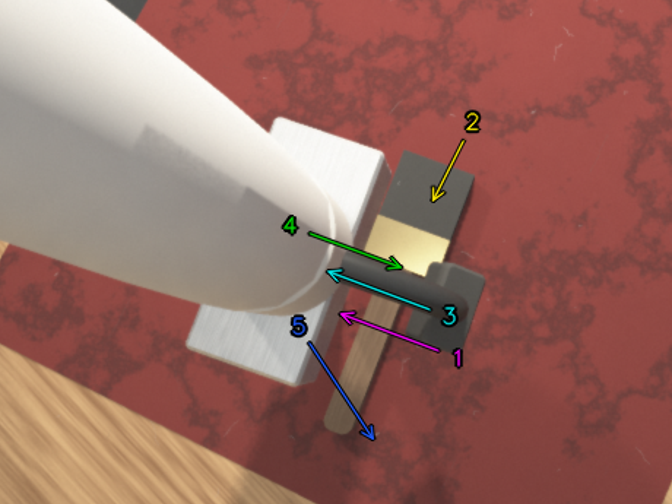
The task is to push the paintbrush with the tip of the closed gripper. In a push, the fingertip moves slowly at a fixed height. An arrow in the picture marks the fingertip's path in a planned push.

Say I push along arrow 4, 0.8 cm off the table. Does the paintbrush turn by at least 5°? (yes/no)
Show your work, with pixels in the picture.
The push goes from (309, 233) to (400, 267).
In the picture, it goes mostly right.
The center of mass is at (400, 266).
The push's line passes through the center of mass.
Pushing right, through the center of mass, slides it with almost no turn.
Answer: no
